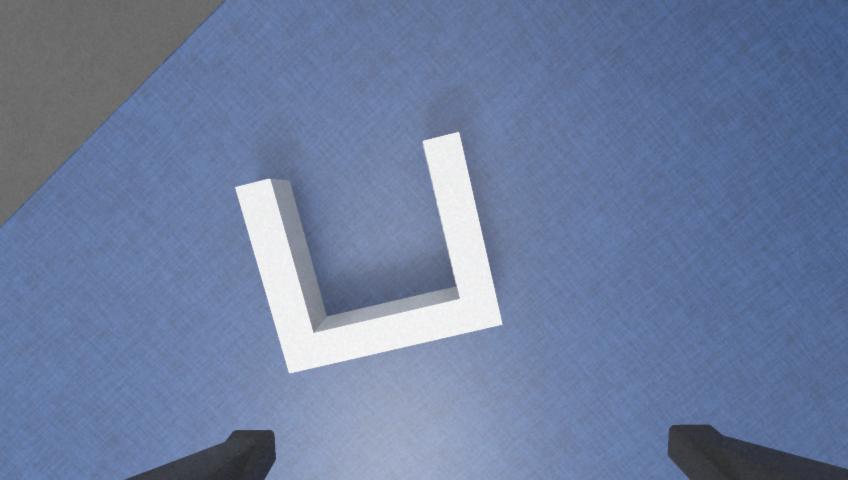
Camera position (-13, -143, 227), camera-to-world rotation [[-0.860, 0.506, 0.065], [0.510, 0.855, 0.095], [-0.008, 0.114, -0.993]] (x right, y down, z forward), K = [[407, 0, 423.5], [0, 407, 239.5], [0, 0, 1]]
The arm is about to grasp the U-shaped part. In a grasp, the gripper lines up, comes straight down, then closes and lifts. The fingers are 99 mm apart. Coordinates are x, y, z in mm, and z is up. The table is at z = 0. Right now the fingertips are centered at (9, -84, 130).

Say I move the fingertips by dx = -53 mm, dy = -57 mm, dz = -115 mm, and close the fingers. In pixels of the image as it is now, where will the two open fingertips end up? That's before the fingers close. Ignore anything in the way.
(385, 169) and (579, 165)

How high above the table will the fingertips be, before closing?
15 mm

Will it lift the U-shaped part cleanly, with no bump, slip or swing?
Yes
